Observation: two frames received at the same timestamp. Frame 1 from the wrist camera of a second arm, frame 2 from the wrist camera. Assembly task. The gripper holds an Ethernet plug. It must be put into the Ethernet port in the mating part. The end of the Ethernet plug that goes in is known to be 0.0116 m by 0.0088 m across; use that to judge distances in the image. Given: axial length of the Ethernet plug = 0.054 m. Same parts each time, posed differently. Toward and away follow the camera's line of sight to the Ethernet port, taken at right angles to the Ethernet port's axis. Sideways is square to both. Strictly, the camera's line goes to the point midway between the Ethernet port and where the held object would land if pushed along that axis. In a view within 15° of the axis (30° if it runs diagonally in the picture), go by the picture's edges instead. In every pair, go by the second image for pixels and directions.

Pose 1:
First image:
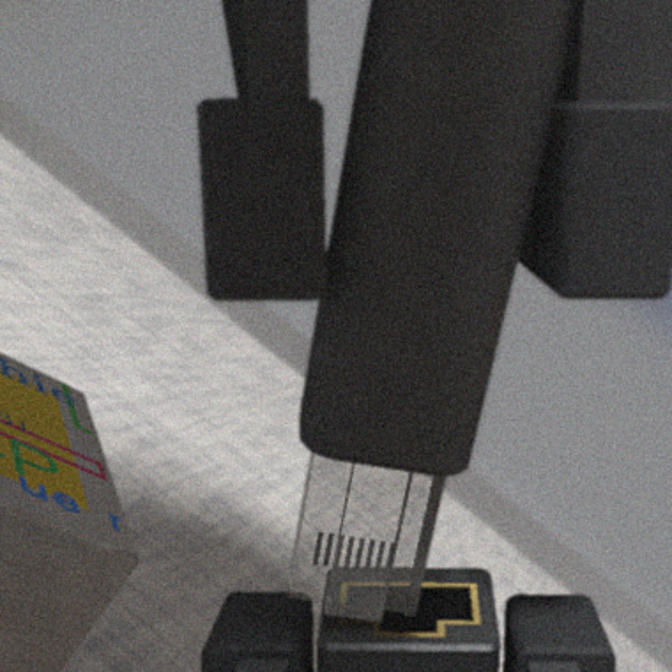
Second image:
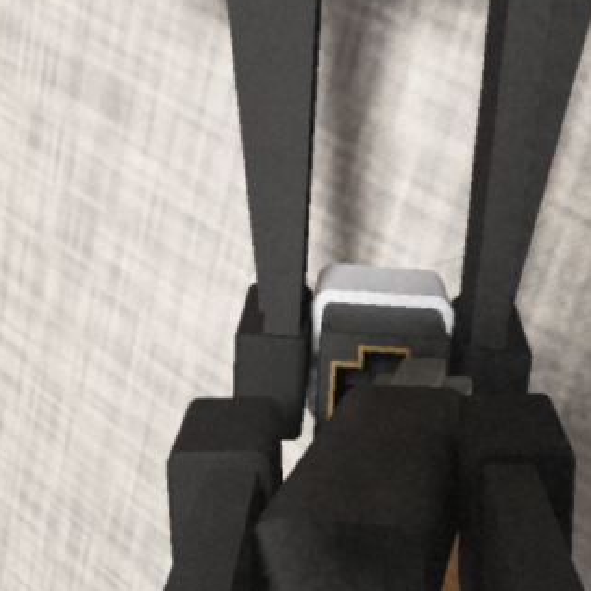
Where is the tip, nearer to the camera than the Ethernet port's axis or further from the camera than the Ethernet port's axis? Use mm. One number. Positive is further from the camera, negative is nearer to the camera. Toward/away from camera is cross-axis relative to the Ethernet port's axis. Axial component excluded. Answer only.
1.0

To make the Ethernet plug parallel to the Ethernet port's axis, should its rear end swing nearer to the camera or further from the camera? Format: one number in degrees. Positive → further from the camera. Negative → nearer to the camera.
2

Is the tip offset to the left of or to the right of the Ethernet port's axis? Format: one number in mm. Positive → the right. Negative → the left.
5.3
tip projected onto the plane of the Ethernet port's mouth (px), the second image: (424, 397)

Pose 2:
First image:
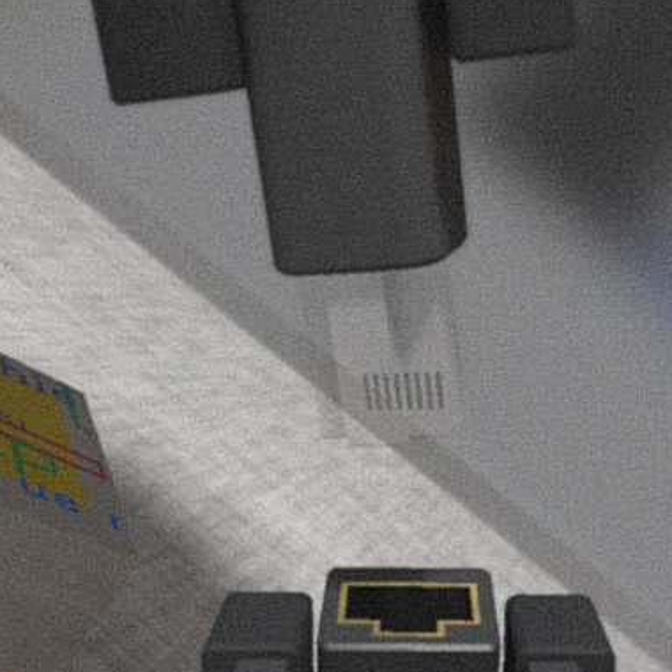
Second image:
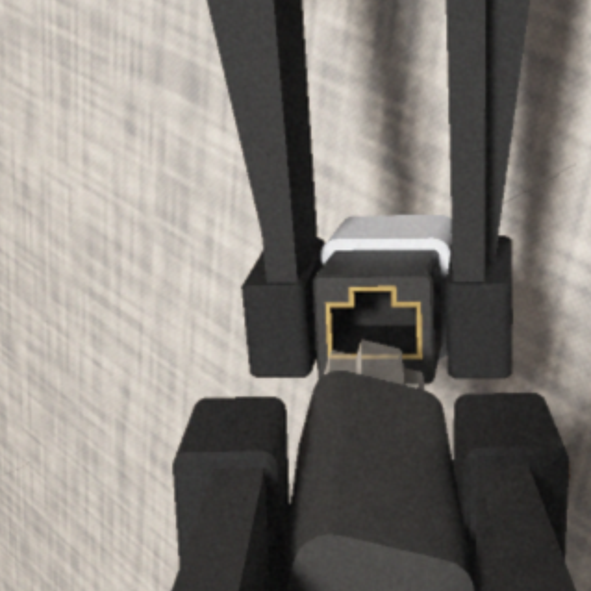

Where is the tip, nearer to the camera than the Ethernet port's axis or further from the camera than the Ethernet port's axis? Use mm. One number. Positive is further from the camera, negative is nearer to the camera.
1.4

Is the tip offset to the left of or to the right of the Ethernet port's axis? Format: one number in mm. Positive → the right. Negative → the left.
2.1
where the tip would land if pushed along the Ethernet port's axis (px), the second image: (384, 345)

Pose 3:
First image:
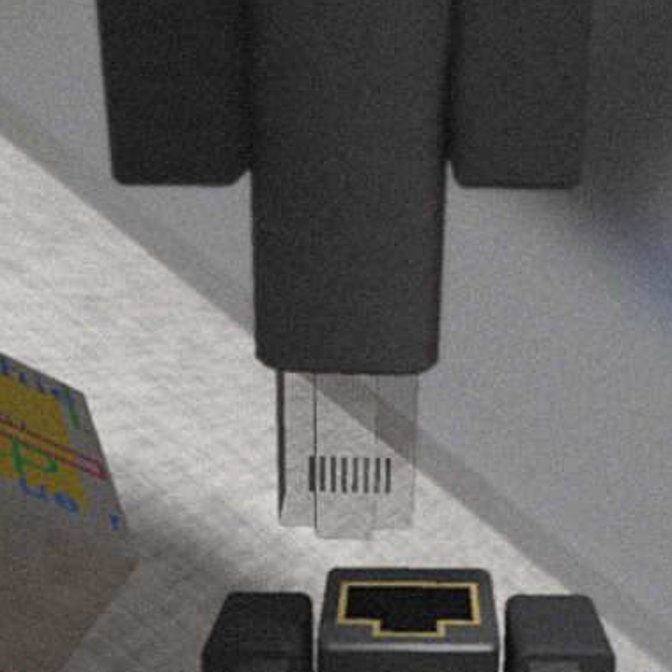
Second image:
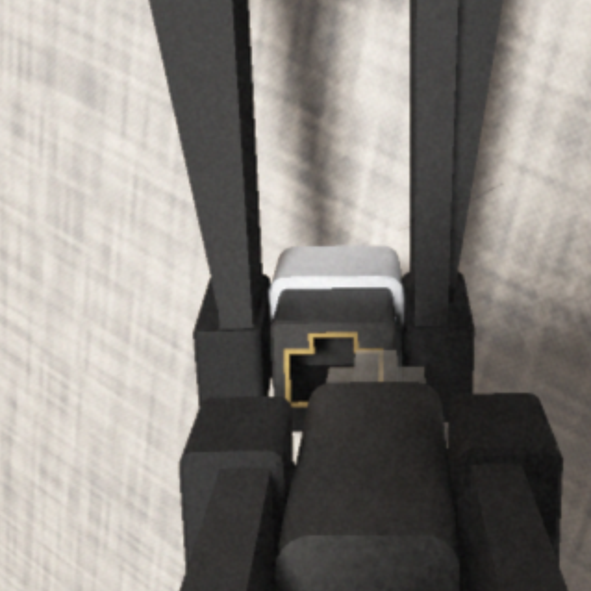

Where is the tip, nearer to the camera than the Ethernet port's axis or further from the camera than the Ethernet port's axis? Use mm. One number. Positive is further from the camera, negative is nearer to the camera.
-1.8

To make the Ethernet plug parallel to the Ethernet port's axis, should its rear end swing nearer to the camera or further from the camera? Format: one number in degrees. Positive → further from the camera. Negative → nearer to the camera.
2

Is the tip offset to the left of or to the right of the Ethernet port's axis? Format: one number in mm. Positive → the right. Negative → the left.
5.5
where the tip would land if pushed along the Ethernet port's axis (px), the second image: (376, 365)

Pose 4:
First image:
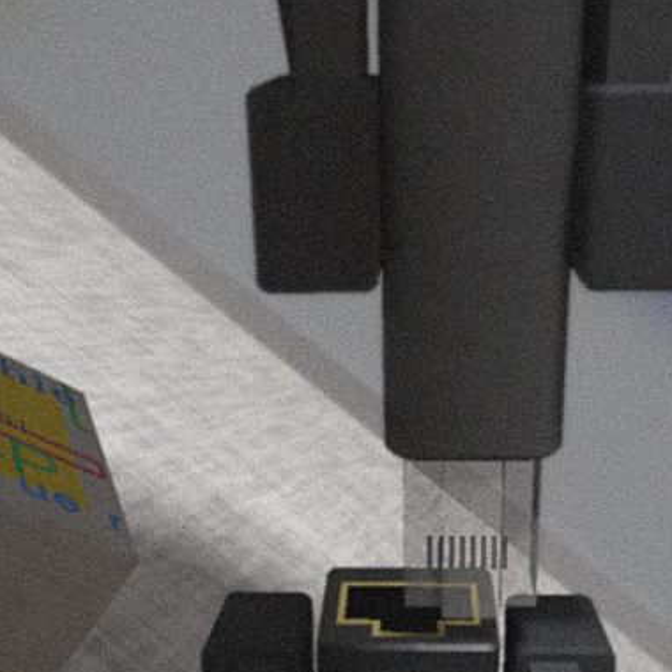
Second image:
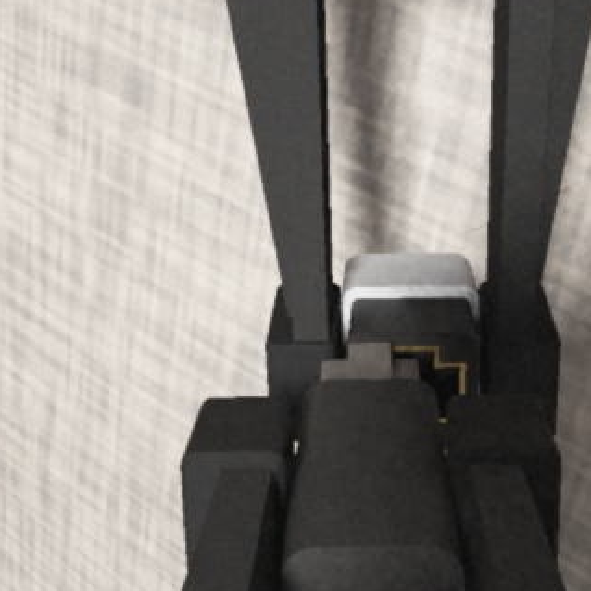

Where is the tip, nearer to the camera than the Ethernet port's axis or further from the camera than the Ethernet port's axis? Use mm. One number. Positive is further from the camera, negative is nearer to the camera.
-2.1

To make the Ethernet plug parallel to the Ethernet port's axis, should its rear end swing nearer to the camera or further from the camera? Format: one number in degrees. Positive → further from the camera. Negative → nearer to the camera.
0

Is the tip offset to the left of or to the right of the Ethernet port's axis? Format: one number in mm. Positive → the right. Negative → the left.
-5.4
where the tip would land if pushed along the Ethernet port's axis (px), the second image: (370, 378)
